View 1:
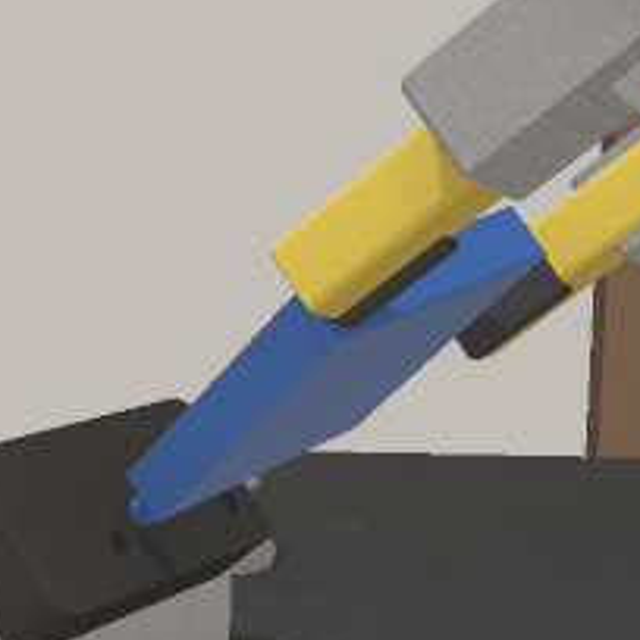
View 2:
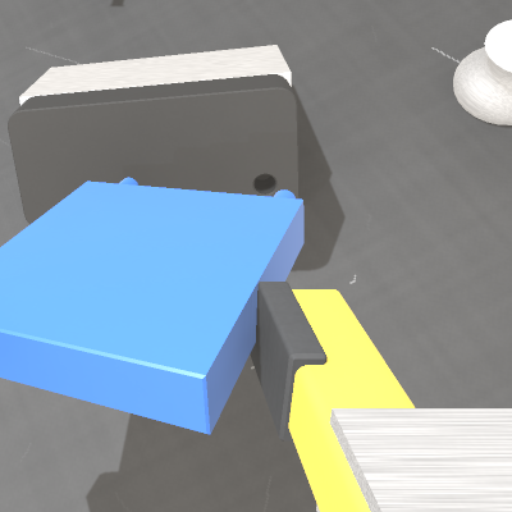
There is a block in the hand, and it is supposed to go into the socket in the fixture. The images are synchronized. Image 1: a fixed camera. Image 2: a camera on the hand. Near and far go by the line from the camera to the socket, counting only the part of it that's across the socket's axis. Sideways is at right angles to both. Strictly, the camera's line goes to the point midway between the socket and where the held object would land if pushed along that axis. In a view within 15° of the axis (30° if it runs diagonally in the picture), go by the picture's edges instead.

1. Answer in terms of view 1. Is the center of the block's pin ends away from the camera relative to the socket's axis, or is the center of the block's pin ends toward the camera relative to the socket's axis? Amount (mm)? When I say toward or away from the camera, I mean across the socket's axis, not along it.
away, 5.1 mm

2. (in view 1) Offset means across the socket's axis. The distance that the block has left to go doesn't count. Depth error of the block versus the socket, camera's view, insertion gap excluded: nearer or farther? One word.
farther

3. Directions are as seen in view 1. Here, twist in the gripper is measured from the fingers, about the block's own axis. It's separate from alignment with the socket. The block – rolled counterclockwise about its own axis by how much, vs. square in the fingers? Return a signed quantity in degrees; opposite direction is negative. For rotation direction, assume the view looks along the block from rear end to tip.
8

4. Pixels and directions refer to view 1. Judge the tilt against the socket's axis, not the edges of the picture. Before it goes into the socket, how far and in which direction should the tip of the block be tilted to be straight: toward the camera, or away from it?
19° toward the camera

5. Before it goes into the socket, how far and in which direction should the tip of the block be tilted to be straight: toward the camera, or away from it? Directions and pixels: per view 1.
19° toward the camera
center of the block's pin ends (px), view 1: [217, 477]
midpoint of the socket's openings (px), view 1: [180, 522]
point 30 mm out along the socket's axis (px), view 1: [291, 433]
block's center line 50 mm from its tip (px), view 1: [358, 339]
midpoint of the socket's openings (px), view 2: [187, 189]
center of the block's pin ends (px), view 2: [203, 191]
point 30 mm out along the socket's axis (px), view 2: [182, 242]
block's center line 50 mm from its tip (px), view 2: [110, 296]
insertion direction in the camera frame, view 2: [0.16, -0.37, 0.92]
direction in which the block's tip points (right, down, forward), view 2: [0.47, -0.37, 0.80]
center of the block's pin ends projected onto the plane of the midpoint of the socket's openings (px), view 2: [204, 177]
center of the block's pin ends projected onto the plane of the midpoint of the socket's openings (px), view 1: [184, 504]

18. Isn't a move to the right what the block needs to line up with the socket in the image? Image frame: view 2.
No

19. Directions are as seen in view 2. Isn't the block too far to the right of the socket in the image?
Yes
